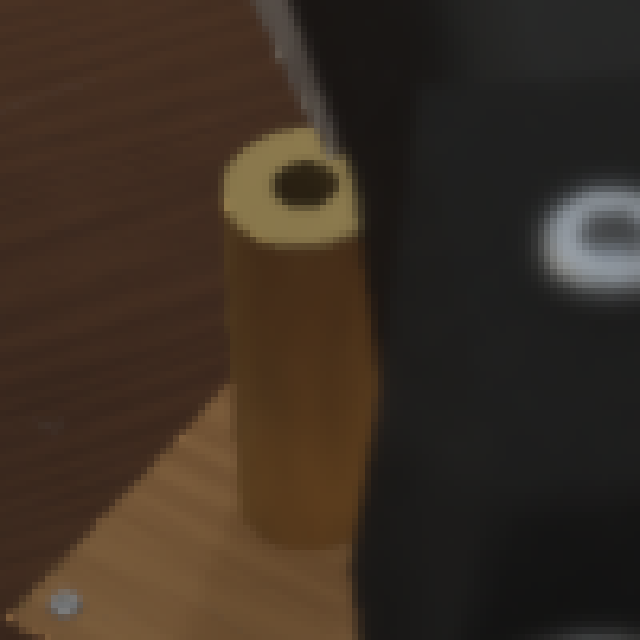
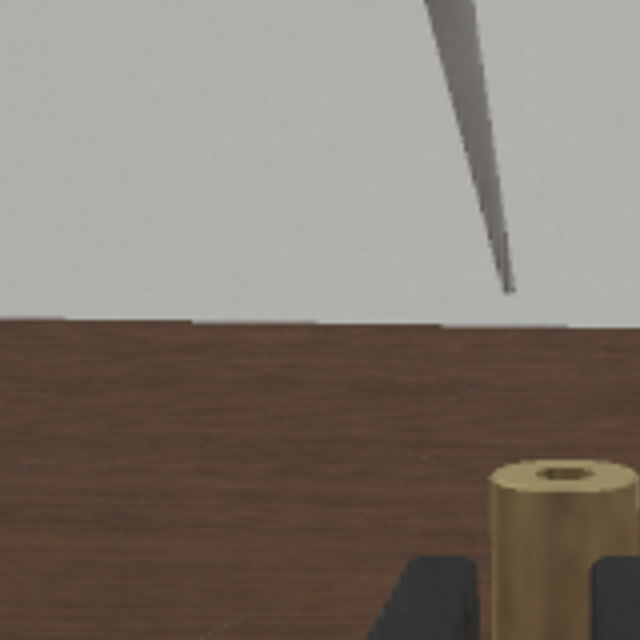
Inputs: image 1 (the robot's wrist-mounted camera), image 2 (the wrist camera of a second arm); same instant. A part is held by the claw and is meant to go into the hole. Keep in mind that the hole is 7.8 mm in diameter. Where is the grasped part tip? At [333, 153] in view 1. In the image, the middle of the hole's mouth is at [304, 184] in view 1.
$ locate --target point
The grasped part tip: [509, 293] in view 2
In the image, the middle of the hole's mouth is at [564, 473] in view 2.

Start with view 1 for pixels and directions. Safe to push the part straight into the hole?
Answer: Not yet. Tilt the part's back end 13° right, pivoting on its bottom. Move the part 3.1 mm left and 18.7 mm to the far side. Then guide it straight in.
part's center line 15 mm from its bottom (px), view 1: [297, 55]
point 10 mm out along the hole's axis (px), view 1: [303, 127]
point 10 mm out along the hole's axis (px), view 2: [564, 397]
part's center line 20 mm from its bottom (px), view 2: [475, 125]
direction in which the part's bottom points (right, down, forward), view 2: [0.20, 0.98, 0.08]
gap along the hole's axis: 25.4 mm
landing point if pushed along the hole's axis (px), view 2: [510, 504]
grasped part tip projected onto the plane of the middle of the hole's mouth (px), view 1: [334, 305]
